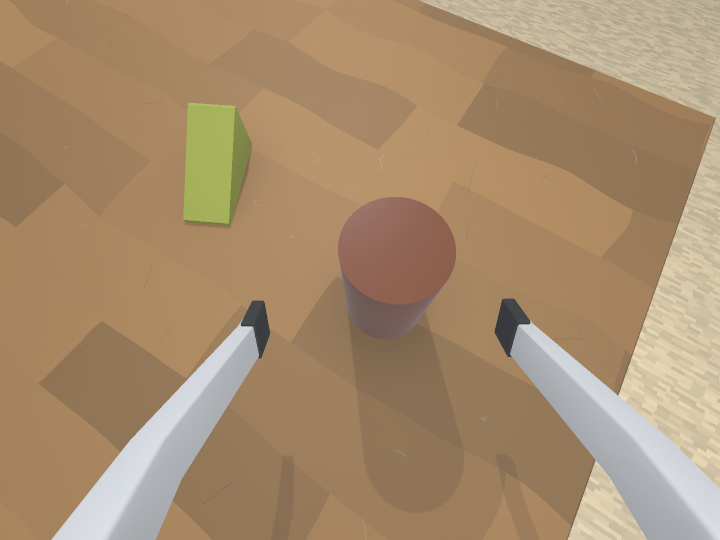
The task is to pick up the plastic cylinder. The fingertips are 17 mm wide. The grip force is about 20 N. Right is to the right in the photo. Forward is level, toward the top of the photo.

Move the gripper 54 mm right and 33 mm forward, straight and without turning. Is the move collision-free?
No.

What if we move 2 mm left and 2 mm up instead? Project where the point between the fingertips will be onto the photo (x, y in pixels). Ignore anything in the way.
(378, 315)

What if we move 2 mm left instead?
(378, 316)

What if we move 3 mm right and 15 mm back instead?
(389, 350)

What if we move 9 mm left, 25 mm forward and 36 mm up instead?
(362, 233)

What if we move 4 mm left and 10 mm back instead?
(373, 337)

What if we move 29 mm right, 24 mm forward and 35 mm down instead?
(427, 289)

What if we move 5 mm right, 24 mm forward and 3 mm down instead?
(390, 271)

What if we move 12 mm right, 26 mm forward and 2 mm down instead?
(406, 266)
